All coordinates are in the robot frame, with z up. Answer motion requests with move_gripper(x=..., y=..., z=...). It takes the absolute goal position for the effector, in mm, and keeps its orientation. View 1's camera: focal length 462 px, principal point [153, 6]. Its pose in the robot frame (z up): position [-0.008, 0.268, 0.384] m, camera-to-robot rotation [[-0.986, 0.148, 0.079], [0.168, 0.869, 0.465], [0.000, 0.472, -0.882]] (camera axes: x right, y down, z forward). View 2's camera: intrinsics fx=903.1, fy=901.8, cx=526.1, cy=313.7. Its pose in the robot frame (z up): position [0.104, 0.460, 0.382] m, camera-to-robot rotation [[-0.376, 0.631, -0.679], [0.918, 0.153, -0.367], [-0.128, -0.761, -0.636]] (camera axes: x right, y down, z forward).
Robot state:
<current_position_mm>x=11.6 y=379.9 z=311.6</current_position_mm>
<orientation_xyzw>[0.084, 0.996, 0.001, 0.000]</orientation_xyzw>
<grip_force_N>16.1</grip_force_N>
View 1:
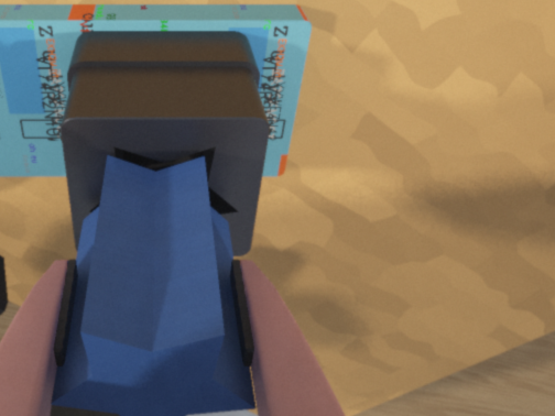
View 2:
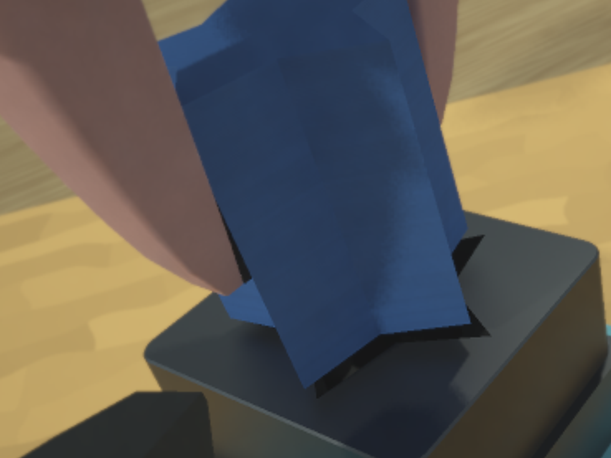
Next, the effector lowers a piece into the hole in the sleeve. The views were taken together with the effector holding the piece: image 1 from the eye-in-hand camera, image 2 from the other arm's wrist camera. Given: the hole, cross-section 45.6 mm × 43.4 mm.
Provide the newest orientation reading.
[0.084, 0.996, 0.001, 0.000]
